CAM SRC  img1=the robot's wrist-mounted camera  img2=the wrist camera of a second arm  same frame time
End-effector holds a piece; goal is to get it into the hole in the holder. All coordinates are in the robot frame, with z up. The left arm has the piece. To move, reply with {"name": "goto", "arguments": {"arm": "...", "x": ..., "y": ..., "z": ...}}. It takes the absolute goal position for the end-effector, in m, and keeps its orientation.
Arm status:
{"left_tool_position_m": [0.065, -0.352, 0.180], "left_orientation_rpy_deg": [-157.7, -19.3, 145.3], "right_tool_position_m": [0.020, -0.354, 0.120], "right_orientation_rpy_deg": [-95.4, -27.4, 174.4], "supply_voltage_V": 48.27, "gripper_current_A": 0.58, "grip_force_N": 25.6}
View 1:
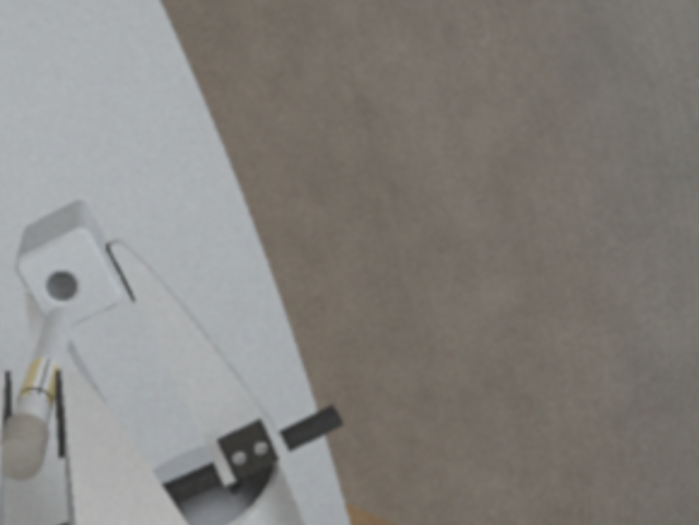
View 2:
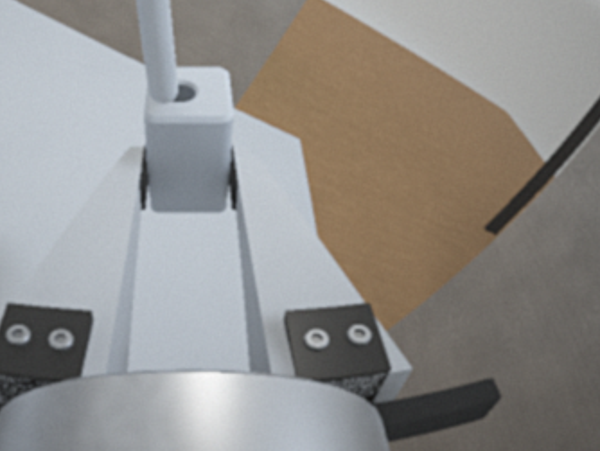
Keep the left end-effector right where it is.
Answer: {"name": "goto", "arguments": {"arm": "left", "x": 0.065, "y": -0.352, "z": 0.180}}
